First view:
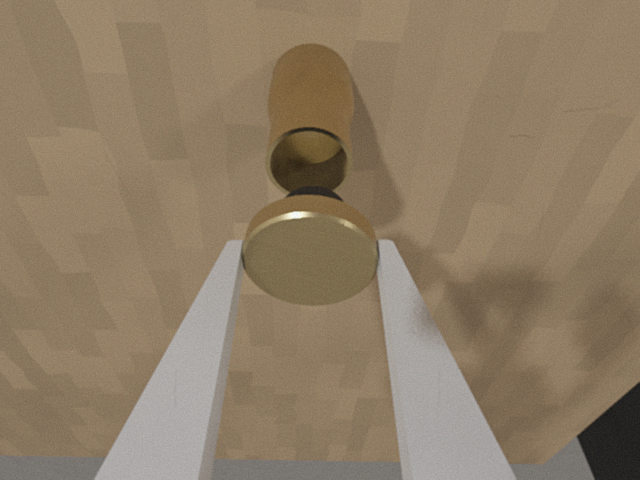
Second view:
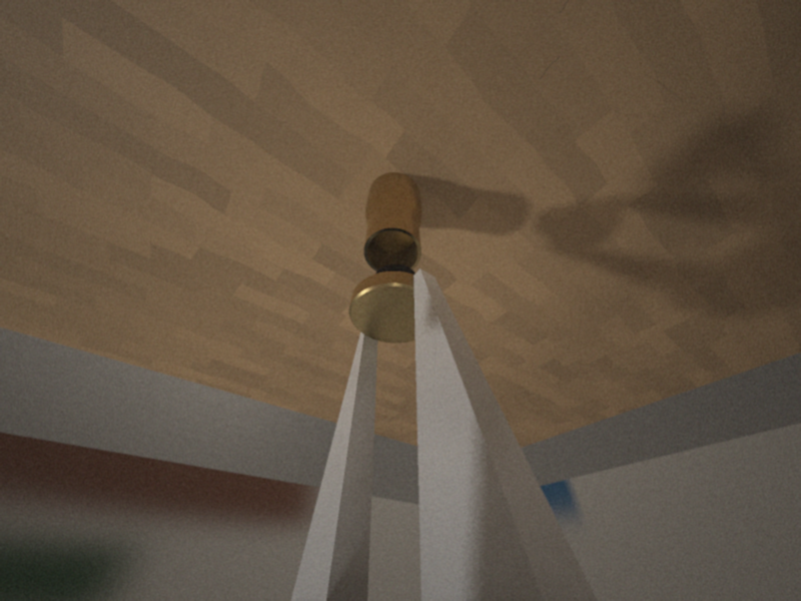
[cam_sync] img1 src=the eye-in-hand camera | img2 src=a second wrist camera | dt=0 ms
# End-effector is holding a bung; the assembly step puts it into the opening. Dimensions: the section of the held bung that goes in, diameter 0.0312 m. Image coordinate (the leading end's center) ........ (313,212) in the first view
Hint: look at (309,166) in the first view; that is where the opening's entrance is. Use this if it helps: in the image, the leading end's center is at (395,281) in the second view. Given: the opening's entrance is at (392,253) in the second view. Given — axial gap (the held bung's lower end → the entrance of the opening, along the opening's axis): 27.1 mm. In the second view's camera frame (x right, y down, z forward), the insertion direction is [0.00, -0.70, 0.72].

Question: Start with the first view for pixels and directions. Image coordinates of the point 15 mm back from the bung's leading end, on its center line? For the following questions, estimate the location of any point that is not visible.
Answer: (311,241)
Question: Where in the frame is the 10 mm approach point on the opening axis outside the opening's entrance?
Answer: (308,181)
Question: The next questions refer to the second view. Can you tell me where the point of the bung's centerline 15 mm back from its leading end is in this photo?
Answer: (395,301)
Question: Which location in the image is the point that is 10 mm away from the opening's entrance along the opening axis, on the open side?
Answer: (392,263)
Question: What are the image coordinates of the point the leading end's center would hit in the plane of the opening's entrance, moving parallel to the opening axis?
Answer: (396,252)
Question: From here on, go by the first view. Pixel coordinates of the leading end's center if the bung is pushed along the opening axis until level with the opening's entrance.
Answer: (314,168)
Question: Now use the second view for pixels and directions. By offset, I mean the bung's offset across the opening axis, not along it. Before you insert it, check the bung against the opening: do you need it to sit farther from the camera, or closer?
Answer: Farther
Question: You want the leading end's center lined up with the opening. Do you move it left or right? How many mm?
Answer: 2 mm left
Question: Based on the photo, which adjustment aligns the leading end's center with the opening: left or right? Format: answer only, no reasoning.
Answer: left
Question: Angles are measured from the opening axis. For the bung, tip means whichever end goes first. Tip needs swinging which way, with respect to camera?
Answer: Away from the camera.
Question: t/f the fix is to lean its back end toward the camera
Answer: true
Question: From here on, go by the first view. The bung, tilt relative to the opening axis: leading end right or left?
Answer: right
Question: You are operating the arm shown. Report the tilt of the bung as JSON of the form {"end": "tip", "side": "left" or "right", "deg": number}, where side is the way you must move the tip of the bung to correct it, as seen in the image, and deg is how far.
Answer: {"end": "tip", "side": "left", "deg": 2}
